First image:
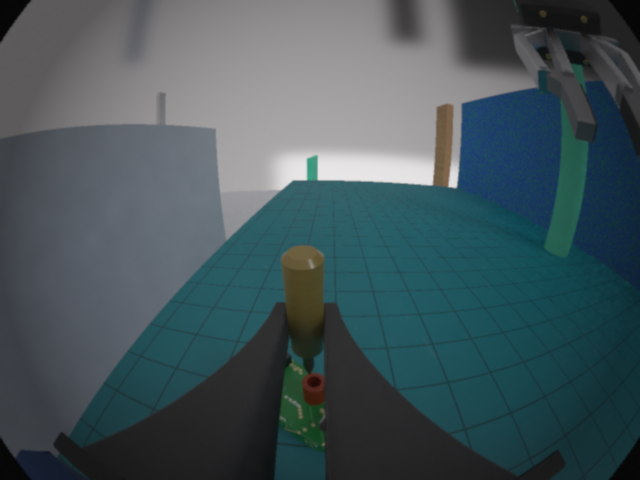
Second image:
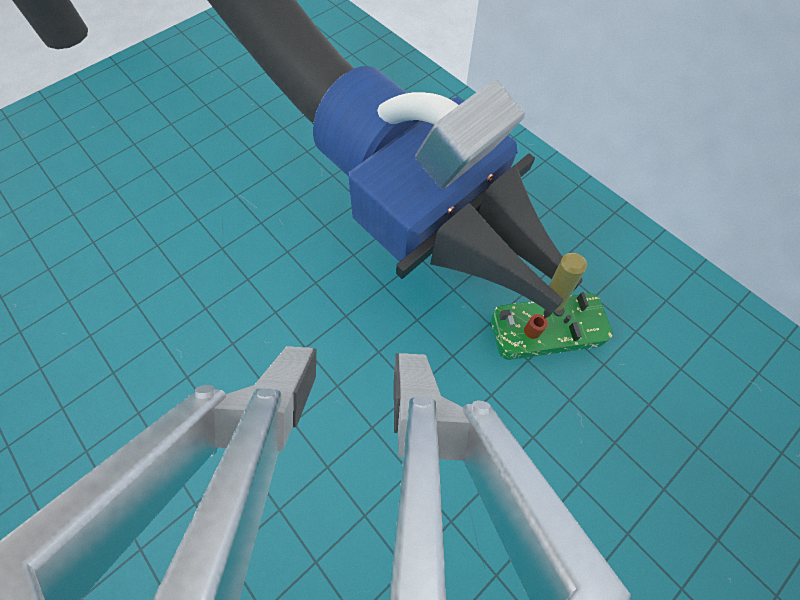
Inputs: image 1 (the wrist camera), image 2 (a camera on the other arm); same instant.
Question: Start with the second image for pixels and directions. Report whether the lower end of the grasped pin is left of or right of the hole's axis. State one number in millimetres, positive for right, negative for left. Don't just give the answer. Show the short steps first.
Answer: Tip at [544, 318], hole at [538, 321]
Gap along the axis ≈ 4.9 mm
Pushed straight in, it lands at [542, 321]
Its miss has a component of 3.9 px right
Scale that way ≈ 1.51 px/mm
Offset = 3.9 / 1.51 = 2.6 mm
Final answer: 2.6
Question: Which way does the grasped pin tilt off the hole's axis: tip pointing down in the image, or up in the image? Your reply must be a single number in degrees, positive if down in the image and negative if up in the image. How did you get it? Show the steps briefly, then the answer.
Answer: Tip at [544, 318]
50 mm back along its center line: [565, 278]
If it were straight, that would be at [570, 282]
The difference has a component of 3.8 px up in the image
At about 1.61 px/mm, that's 3.8 / 1.61 = 2.4 mm
Its top leans asin(2.4 / 50) = 3° that way, so its tip points down in the image
Final answer: 3
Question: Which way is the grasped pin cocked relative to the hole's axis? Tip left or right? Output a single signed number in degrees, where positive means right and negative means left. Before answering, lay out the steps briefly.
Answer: Tip at [544, 318]
50 mm back along its center line: [565, 278]
If it were straight, that would be at [570, 282]
The difference has a component of 3.7 px left
At about 1.8 px/mm, that's 3.7 / 1.8 = 2.1 mm
Its top leans asin(2.1 / 50) = 2° that way, so its tip points right
Final answer: 2
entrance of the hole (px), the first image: [314, 381]
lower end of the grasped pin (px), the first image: [309, 374]
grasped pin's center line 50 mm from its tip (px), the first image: [304, 297]
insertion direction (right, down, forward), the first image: [0.00, 0.92, 0.38]
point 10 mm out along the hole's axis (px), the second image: [543, 315]
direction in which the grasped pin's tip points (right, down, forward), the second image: [0.05, 0.47, 0.88]
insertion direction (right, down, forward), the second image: [0.01, 0.43, 0.90]
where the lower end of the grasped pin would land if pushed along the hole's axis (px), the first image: [309, 379]
